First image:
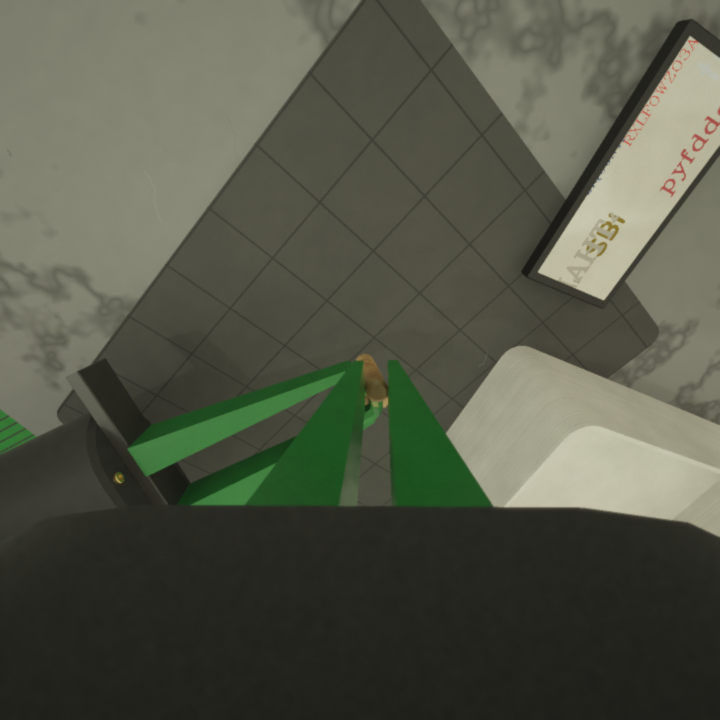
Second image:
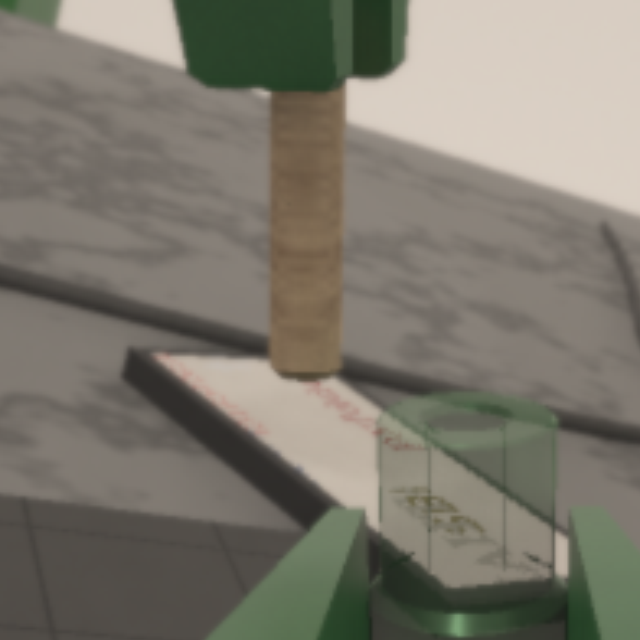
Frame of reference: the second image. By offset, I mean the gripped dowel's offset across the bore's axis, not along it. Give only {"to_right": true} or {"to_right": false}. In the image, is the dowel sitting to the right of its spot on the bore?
{"to_right": false}
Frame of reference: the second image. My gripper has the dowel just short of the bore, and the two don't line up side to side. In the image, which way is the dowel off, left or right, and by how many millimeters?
Left, 16.1 mm
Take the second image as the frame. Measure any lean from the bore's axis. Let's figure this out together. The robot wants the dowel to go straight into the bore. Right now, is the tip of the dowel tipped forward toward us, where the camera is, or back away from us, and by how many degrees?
Forward toward us, 6 degrees.
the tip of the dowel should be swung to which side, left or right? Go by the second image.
right
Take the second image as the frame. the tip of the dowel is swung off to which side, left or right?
left
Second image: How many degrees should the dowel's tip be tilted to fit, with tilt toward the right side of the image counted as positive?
3°
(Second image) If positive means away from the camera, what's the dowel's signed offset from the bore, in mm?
+10.2 mm
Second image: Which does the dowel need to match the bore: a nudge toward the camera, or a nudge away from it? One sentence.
It needs a nudge toward the camera.
